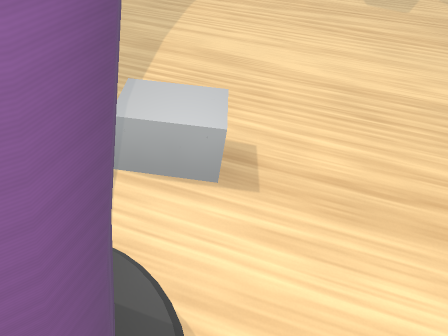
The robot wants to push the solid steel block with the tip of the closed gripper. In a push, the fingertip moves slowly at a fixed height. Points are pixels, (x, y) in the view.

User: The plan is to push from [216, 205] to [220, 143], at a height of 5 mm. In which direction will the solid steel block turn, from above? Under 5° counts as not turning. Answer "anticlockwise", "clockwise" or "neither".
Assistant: anticlockwise
